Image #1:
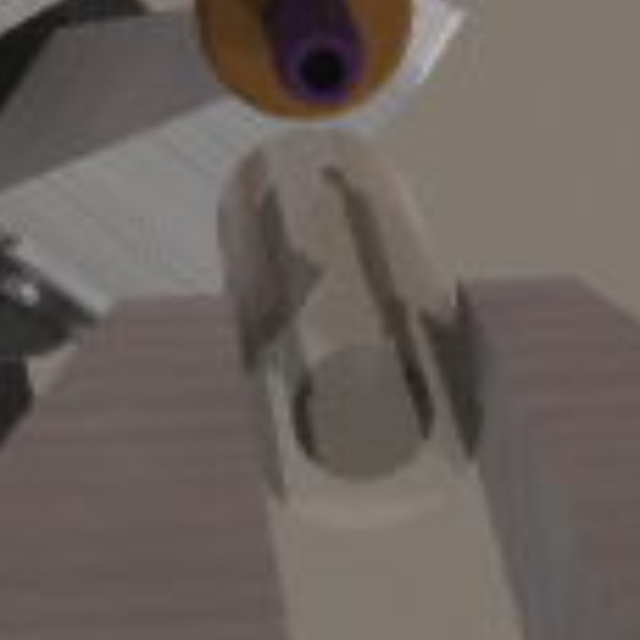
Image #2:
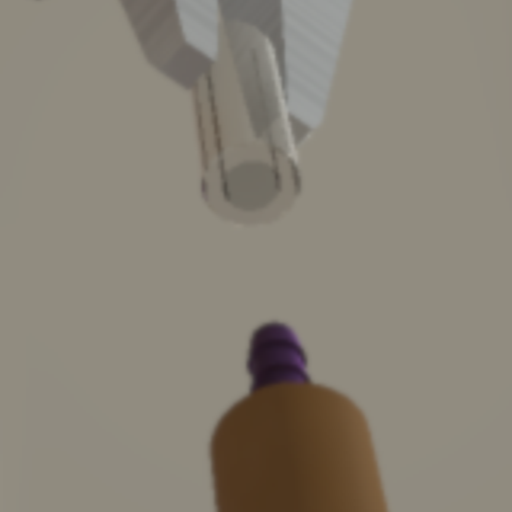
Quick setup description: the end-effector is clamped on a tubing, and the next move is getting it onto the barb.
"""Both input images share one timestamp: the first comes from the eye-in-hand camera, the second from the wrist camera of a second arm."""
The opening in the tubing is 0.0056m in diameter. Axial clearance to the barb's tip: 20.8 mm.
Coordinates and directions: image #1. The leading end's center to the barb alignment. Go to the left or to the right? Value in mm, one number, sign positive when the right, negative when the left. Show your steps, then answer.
Leading end at (315, 222), barb at (323, 70)
Gap along the axis ≈ 20.8 mm
Pushed straight on, it lands at (287, 114)
Its miss has a component of 35.3 px to the left
Scale that way ≈ 17.99 px/mm
Offset = 35.3 / 17.99 = 2.0 mm
So: 2.0
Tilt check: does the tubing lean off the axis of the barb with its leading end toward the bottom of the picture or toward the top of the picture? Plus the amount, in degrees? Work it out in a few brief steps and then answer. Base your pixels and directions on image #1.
Leading end at (315, 222)
20 mm back along its center line: (349, 360)
If it were straight, that would be at (349, 360)
The difference has a component of 0.0 px toward the top of the picture
At about 23.16 px/mm, that's 0.0 / 23.16 = 0.0 mm
Its rear end leans asin(0.0 / 20) = 0° that way
So: 0°
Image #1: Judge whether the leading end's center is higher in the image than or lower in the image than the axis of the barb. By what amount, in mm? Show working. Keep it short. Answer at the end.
Leading end at (315, 222), barb at (323, 70)
Gap along the axis ≈ 20.8 mm
Pushed straight on, it lands at (287, 114)
Its miss has a component of 42.5 px toward the bottom of the picture
Scale that way ≈ 17.65 px/mm
Offset = 42.5 / 17.65 = 2.4 mm
So: 2.4 mm lower
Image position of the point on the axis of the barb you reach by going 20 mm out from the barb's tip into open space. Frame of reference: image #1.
(353, 168)
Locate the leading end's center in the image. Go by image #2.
(251, 186)
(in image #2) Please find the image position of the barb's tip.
(273, 340)
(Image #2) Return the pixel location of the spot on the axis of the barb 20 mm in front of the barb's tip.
(253, 217)
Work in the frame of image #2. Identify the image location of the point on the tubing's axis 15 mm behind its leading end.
(239, 110)
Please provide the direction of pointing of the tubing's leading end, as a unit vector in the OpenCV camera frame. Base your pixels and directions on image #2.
[0.11, 0.54, -0.84]
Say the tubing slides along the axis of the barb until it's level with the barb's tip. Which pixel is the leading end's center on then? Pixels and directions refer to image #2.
(272, 312)
